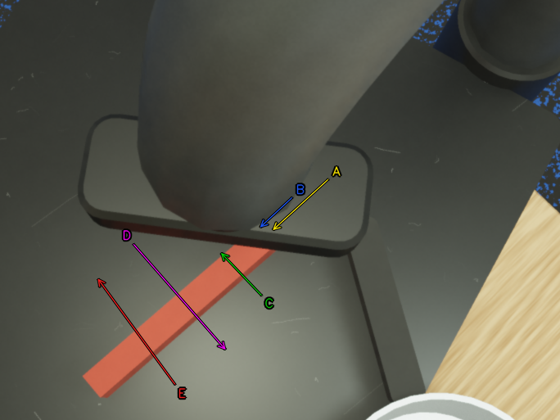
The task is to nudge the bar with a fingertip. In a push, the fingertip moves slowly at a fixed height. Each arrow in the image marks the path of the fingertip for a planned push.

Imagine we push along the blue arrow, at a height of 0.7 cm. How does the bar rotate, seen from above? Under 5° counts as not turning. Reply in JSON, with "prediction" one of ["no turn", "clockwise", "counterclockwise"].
{"prediction": "no turn"}
